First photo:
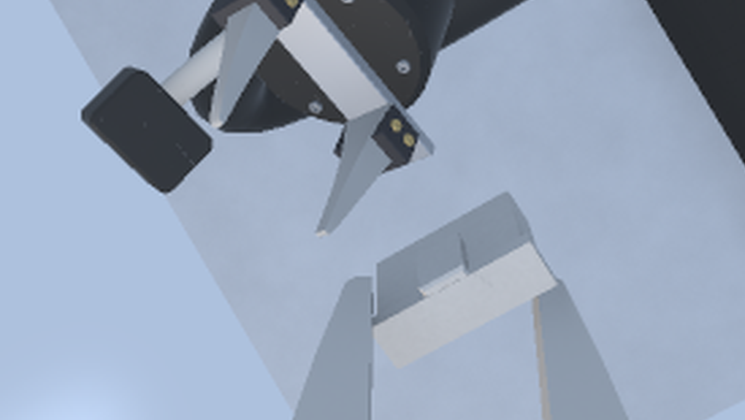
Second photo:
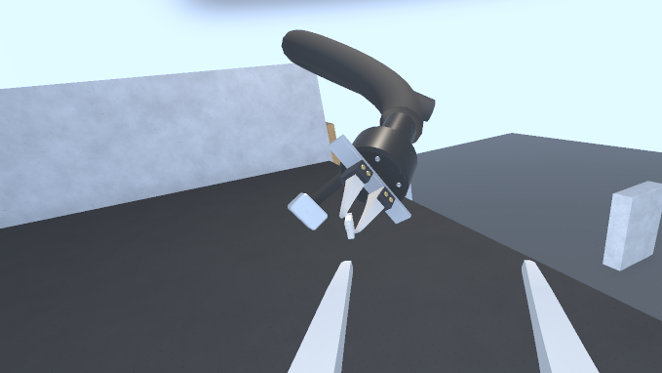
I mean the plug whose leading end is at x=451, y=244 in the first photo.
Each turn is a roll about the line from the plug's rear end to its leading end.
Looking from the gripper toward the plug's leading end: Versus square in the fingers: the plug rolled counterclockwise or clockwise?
counterclockwise
